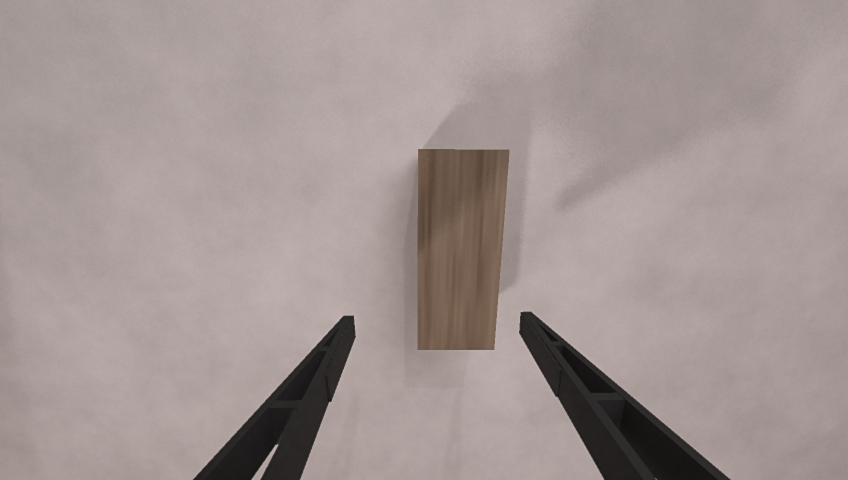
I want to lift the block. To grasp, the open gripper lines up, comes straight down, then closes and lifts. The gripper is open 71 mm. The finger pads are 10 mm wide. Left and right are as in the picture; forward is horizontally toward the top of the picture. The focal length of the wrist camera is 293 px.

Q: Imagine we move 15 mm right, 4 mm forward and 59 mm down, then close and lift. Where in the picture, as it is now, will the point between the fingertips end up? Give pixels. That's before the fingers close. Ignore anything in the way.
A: (456, 268)

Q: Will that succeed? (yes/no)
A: yes

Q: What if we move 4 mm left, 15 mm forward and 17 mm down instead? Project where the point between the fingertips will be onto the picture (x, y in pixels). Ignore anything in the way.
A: (426, 278)

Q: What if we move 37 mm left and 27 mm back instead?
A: (354, 377)
